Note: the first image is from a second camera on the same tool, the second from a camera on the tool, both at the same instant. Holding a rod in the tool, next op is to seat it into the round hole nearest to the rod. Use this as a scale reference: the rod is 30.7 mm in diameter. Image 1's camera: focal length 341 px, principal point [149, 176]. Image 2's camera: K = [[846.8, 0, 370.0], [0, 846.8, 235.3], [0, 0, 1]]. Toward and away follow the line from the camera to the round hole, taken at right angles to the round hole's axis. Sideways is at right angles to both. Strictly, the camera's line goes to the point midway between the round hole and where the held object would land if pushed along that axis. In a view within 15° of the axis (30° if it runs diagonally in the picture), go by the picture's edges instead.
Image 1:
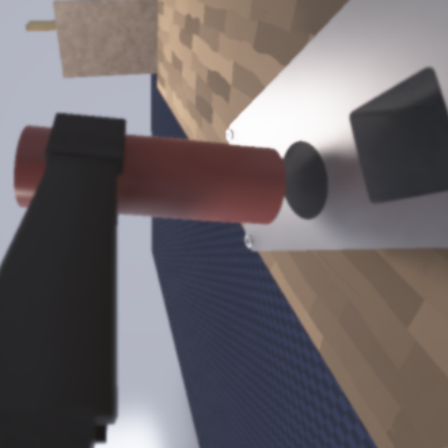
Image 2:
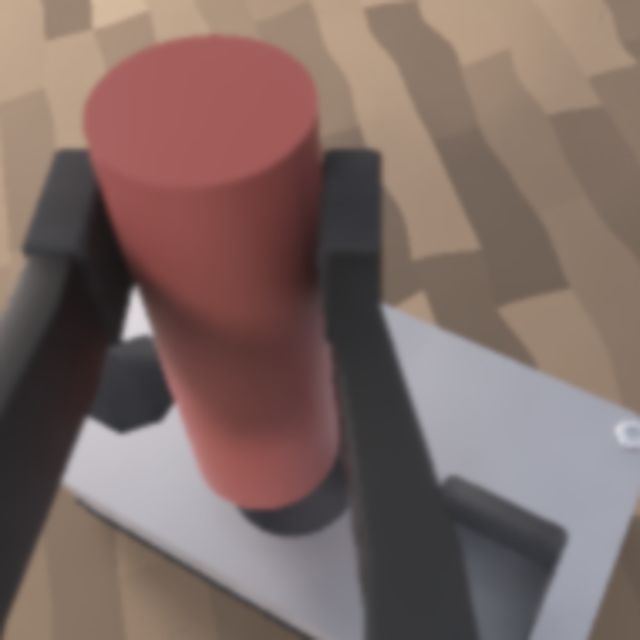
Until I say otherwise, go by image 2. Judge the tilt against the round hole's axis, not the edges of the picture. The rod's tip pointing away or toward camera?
toward

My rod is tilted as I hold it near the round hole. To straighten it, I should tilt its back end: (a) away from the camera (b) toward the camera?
b

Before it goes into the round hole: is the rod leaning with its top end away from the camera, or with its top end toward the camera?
away

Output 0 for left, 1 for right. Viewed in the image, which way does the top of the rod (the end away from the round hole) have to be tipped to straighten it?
0

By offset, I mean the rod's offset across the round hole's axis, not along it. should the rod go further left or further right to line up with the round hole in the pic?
further right

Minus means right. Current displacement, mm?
2.7 mm

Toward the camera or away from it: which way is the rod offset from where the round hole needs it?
Away

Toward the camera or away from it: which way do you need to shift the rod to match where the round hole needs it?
Toward
